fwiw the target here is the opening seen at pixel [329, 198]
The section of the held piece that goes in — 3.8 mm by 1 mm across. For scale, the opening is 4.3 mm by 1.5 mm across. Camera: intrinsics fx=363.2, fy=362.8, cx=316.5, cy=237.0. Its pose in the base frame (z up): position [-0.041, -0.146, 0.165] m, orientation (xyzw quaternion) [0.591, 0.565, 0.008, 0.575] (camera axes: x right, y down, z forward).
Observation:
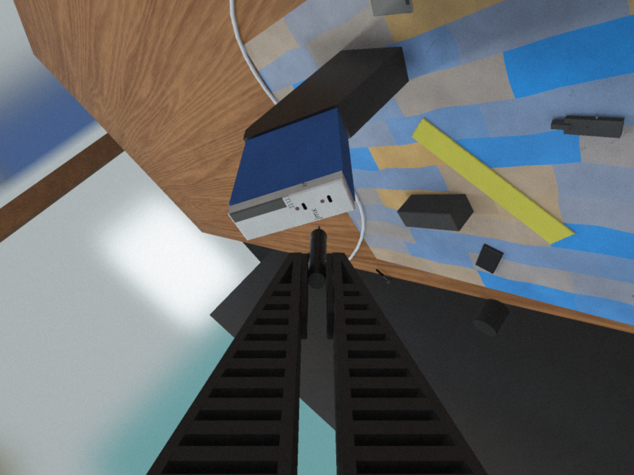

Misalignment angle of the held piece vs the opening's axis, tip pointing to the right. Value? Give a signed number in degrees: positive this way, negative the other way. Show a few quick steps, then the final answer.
Tip at (319, 229)
20 mm back along its center line: (317, 265)
If it were straight, that would be at (319, 265)
The difference has a component of 1.9 px to the left
At about 2.65 px/mm, that's 1.9 / 2.65 = 0.7 mm
Its rear end leans asin(0.7 / 20) = 2° that way, so its tip points to the right
=> 2

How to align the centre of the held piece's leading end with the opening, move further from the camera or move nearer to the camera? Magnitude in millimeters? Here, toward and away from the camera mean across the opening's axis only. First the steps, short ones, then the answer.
Tip at (319, 229), opening at (329, 198)
Gap along the axis ≈ 26.4 mm
Pushed straight in, it lands at (318, 190)
Its miss has a component of 9.0 px nearer to the camera
Scale that way ≈ 1.67 px/mm
Offset = 9.0 / 1.67 = 5.4 mm
=> further, 5.4 mm

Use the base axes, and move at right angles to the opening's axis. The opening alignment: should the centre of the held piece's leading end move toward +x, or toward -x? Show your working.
Move to the right ≈ 5.0 mm, along [0.33, 0.69, -0.65]
Move further from the camera ≈ 5.4 mm, along [0.94, -0.24, 0.23]
x: 5.0 × 0.33 + 5.4 × 0.94 = 6.7 mm
=> +x

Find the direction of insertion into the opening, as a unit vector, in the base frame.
[0.00, -0.69, -0.73]

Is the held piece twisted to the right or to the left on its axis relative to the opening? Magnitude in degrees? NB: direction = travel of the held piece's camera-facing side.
Can't tell exactly from this view: probably between 6° right and 44° right. A closer look or another angle would help.

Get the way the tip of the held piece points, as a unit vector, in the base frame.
[0.01, -0.66, -0.75]

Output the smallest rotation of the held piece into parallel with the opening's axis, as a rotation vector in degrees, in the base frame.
[-2, 0, 0]
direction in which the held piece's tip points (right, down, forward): [0.04, -0.71, 0.71]
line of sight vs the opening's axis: 39°
